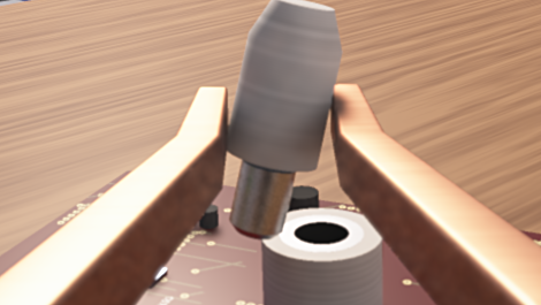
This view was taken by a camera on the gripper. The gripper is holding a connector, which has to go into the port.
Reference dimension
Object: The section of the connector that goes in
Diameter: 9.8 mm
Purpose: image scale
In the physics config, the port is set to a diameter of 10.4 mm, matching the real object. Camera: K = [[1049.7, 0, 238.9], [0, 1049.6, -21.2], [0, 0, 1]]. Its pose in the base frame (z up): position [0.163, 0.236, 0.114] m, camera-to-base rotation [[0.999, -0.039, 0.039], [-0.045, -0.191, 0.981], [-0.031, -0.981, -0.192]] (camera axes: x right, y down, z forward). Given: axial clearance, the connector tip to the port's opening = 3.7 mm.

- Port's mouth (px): [321, 233]
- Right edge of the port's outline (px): [349, 232]
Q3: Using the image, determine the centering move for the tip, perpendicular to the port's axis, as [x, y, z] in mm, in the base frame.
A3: [12.6, 6.4, 0.0]
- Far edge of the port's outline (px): [320, 221]
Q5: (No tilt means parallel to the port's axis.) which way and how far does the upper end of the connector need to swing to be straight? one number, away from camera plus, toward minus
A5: -7°
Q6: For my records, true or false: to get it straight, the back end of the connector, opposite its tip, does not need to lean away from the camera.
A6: True
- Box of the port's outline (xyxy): [293, 221, 349, 245]
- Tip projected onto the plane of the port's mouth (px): [255, 252]
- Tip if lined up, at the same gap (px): [321, 214]
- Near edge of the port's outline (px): [322, 245]
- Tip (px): [254, 232]
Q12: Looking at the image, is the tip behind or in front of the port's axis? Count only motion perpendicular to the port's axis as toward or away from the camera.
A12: In front
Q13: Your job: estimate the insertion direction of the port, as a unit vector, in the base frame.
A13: [0.00, 0.00, -1.00]
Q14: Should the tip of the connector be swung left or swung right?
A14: It should be swung right.
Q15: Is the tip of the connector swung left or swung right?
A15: It's swung left.
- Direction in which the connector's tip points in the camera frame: [-0.20, 0.98, 0.08]
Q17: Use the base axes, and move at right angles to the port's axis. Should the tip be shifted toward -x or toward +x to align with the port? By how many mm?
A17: +x, 13 mm
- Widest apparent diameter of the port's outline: 57 px
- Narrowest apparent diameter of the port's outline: 24 px
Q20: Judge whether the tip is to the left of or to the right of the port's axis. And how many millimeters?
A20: Left, 12 mm
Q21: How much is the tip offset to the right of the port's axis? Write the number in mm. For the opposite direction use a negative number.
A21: -12
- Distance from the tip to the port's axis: 14 mm
